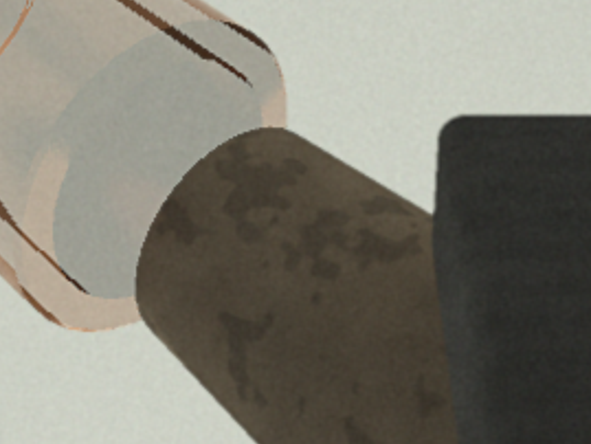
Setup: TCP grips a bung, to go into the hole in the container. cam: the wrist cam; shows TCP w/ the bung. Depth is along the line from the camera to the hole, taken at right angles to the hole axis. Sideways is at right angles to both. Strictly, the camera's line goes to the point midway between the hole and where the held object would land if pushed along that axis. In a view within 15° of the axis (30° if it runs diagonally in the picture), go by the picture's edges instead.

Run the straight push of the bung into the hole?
Yes. It's lined up and straight, so slide it straight in.
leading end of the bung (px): [230, 234]
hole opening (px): [163, 180]
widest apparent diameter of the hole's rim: 270 px
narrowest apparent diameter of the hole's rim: 165 px
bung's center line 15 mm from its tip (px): [391, 363]
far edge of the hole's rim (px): [224, 228]
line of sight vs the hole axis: 51.1 degrees
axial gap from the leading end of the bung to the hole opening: 7.5 mm
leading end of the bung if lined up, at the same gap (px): [232, 234]
